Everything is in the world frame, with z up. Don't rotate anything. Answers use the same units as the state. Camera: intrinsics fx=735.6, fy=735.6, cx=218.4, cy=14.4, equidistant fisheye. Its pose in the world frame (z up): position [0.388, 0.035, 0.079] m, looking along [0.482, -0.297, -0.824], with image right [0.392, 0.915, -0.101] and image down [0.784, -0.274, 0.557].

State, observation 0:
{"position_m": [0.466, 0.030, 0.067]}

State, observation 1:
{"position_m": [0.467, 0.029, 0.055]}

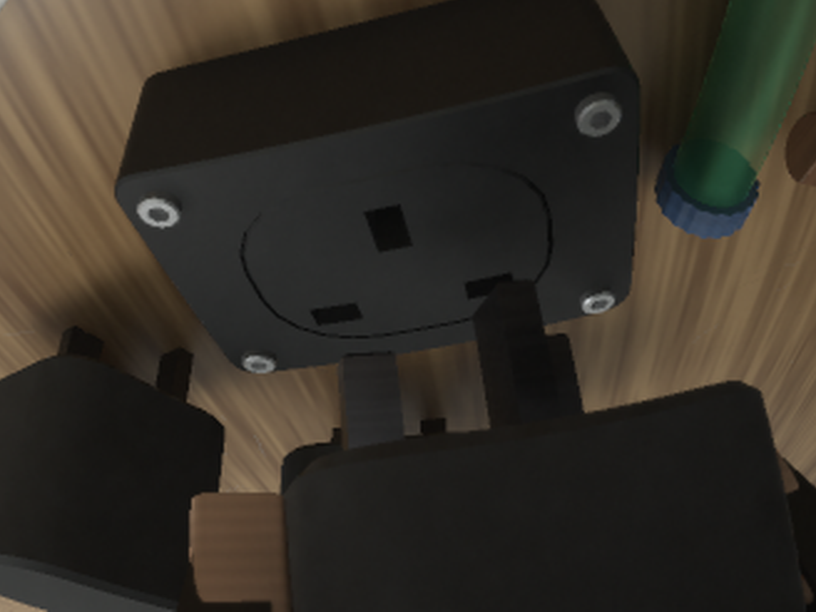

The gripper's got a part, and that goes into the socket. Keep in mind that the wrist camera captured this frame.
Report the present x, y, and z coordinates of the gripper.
[0.467, 0.029, 0.055]

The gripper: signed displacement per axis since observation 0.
[0.001, -0.001, -0.012]
